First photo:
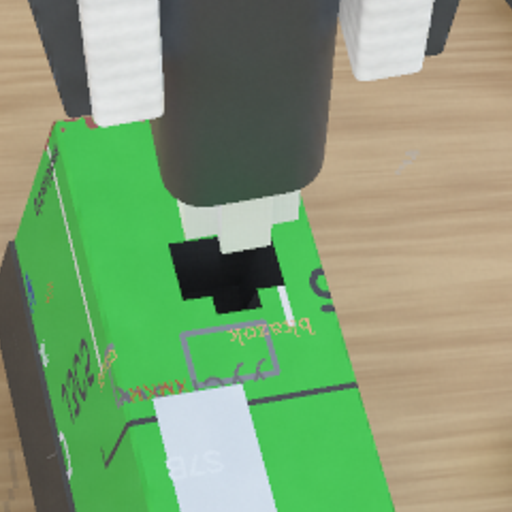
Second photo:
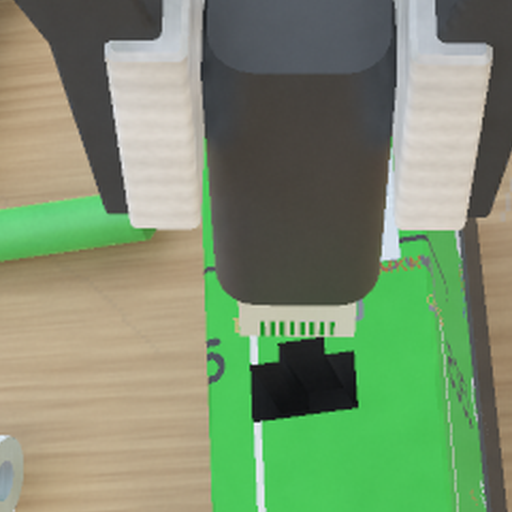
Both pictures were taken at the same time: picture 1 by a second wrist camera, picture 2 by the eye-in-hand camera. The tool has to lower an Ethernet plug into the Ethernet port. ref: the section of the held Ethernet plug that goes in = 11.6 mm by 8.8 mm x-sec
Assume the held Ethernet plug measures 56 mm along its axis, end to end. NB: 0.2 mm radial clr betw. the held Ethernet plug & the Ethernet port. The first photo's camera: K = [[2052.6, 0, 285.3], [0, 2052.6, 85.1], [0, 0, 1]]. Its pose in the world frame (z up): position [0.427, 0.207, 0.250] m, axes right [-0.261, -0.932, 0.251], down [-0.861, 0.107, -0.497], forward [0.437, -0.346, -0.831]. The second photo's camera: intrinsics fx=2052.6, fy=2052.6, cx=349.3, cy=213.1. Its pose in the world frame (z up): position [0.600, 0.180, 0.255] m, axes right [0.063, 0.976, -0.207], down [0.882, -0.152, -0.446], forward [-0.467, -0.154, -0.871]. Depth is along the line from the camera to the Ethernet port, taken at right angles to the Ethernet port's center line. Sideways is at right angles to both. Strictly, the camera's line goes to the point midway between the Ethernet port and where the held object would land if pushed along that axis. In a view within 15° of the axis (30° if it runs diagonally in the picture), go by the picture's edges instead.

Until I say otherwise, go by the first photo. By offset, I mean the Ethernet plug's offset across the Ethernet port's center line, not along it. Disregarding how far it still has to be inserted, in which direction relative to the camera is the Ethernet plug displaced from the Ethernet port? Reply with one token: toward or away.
toward

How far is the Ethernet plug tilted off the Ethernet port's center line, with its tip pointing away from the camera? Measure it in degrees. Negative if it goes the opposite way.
8.3

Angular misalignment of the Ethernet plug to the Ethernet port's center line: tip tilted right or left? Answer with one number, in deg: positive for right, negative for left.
10.6

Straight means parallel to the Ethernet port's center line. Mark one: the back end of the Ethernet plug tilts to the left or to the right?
left

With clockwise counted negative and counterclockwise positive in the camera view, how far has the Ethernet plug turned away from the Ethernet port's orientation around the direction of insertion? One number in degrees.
-3.4°

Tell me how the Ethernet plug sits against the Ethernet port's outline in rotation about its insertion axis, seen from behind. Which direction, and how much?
Clockwise, 3.4 degrees
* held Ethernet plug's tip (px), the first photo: (235, 201)
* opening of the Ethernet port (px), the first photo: (226, 264)
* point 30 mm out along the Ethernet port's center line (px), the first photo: (296, 134)
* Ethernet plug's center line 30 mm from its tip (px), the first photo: (236, 61)
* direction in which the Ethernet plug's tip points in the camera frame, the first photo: [-0.03, 0.46, 0.89]
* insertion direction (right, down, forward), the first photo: [-0.25, 0.50, 0.83]
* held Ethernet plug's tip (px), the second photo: (297, 308)
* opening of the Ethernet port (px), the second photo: (303, 386)
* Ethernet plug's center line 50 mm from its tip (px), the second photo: (299, 46)
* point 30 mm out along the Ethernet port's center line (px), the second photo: (233, 271)
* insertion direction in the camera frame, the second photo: [0.21, 0.45, 0.87]
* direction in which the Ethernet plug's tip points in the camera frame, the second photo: [-0.03, 0.46, 0.89]
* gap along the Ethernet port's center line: 18.1 mm
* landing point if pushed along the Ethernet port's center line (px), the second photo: (335, 374)
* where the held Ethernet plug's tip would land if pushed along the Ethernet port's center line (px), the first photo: (197, 276)
